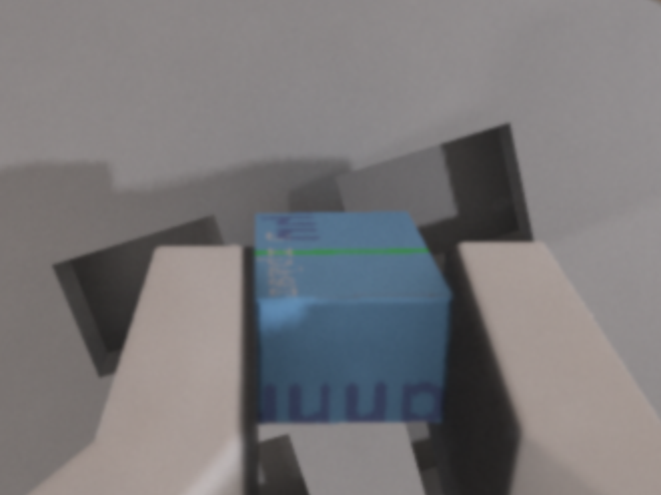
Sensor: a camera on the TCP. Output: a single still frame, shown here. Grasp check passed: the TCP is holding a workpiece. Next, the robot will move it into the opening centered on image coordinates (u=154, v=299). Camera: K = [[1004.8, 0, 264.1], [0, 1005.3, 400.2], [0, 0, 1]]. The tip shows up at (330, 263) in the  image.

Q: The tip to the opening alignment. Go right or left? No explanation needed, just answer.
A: Left

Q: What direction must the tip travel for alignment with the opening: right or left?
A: Left

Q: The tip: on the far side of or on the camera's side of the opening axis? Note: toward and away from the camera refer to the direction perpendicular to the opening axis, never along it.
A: Camera's side

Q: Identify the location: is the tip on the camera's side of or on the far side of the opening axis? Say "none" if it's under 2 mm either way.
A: Camera's side

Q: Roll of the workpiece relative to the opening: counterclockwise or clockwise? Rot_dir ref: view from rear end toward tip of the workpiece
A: Clockwise

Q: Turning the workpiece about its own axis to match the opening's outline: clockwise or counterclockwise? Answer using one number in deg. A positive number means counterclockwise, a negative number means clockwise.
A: +17
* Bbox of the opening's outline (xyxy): [51, 214, 254, 378]
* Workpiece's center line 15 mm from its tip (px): (341, 312)
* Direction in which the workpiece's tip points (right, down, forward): [-0.01, -0.43, 0.90]
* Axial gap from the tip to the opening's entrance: 0.002 m
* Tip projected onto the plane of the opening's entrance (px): (328, 257)
